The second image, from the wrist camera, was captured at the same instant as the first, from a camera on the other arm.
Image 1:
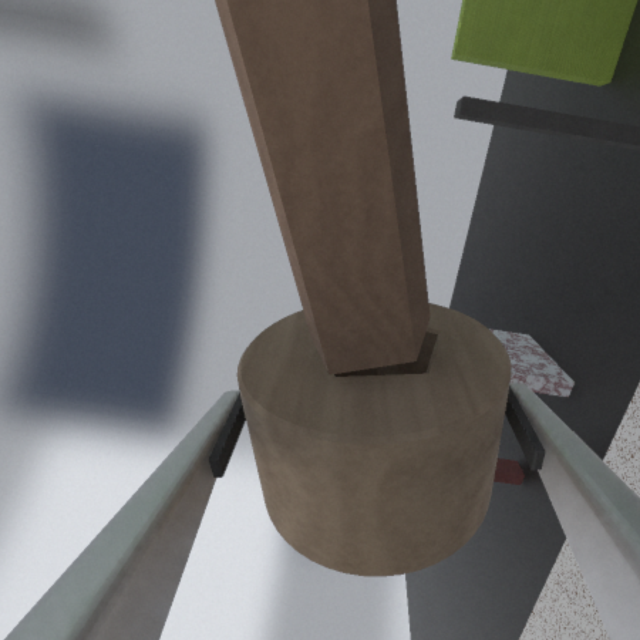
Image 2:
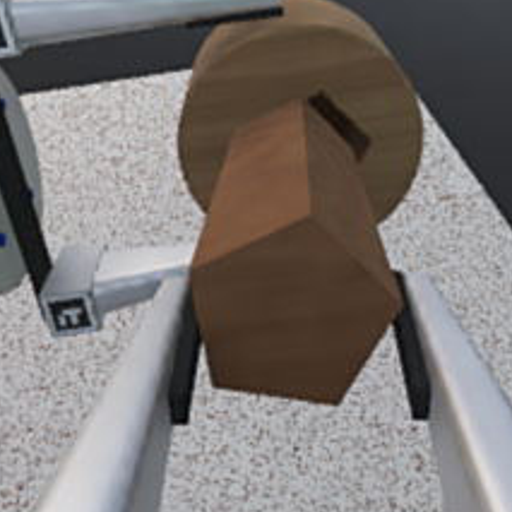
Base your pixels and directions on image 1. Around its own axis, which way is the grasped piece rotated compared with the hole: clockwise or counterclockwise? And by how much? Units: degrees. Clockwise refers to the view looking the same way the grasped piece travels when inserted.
0°
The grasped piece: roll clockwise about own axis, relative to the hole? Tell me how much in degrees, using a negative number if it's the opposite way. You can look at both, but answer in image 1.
0
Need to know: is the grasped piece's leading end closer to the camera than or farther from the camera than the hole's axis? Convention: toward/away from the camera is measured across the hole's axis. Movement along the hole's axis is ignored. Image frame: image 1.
closer
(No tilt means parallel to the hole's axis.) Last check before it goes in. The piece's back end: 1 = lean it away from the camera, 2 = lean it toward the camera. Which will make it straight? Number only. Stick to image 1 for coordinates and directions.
1
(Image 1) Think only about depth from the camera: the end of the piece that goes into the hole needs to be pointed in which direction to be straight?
Toward the camera
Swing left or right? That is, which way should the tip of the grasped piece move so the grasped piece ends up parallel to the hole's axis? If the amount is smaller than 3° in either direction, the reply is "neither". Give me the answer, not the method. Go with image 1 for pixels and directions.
left
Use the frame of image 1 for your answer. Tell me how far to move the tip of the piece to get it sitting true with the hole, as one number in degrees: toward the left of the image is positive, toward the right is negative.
8°
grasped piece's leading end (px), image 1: (370, 337)
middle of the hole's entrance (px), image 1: (379, 343)
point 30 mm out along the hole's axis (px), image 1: (377, 241)
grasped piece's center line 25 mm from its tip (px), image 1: (353, 249)
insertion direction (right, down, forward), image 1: [0.03, 0.88, 0.48]
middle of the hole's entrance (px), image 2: (310, 153)
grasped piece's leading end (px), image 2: (290, 155)
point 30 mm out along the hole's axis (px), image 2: (319, 197)
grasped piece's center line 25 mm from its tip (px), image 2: (290, 181)
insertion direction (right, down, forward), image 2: [-0.06, -0.42, 0.91]
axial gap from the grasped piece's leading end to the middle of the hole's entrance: 5.4 mm
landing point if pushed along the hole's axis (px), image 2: (289, 148)
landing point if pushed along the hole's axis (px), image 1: (371, 354)
